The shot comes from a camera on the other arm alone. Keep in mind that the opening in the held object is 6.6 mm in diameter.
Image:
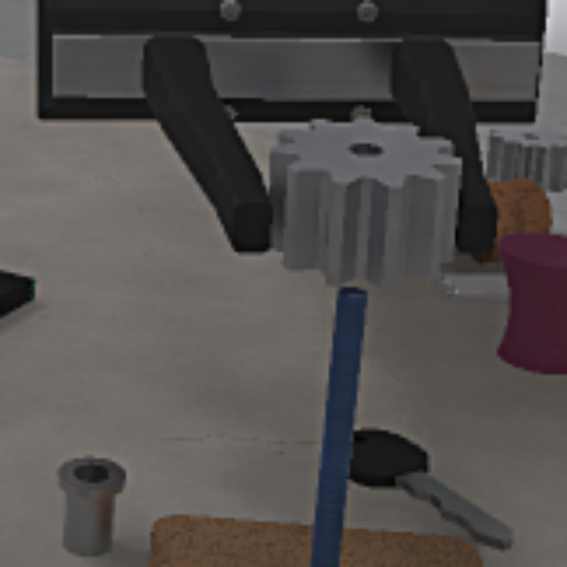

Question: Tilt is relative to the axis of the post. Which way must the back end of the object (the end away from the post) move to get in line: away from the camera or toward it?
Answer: Away from the camera

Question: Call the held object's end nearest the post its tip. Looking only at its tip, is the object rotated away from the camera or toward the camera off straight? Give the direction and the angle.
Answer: Away from the camera, 7°
